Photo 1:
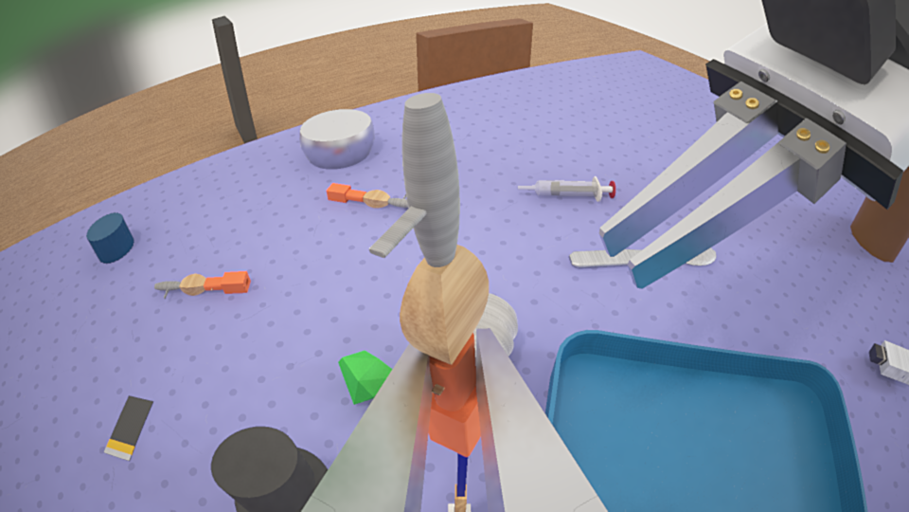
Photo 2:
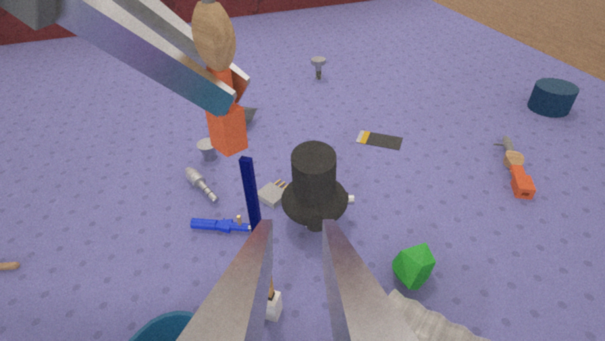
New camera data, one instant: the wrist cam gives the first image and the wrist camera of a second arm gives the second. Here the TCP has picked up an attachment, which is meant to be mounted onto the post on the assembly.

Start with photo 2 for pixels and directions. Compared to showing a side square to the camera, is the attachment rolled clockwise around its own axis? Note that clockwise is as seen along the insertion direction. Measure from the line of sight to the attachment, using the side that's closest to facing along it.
No
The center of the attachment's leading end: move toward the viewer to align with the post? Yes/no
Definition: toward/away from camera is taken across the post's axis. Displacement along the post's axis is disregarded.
Yes
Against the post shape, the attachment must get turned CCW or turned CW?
CCW
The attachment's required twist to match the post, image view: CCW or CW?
CCW
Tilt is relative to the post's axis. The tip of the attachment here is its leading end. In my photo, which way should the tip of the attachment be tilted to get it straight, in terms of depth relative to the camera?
Away from the camera
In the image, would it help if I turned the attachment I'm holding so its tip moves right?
Yes
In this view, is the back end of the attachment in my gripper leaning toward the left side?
No
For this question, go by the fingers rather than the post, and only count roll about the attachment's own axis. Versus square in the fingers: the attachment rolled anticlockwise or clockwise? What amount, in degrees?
29 degrees clockwise
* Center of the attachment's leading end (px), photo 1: (461, 428)
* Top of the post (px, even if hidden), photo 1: (464, 410)
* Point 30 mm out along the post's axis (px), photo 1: (467, 341)
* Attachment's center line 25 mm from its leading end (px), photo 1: (454, 373)
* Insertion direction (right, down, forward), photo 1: [0.00, 0.74, 0.67]
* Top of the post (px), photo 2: (245, 158)
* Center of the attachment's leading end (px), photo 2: (229, 146)
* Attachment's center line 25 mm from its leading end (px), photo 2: (221, 91)
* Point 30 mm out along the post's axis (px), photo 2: (234, 93)
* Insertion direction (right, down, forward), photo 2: [0.04, 0.78, 0.62]
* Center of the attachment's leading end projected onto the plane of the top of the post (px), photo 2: (231, 153)
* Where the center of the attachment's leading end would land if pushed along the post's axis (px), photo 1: (460, 434)
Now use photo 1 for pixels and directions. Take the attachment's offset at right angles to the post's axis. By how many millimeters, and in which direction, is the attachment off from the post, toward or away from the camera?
7.2 mm toward the camera
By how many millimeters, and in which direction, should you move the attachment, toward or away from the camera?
7.2 mm away from the camera
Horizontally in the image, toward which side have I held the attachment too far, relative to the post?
The left.
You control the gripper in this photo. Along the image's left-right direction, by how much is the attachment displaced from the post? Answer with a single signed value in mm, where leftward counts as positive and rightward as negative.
+0.7 mm
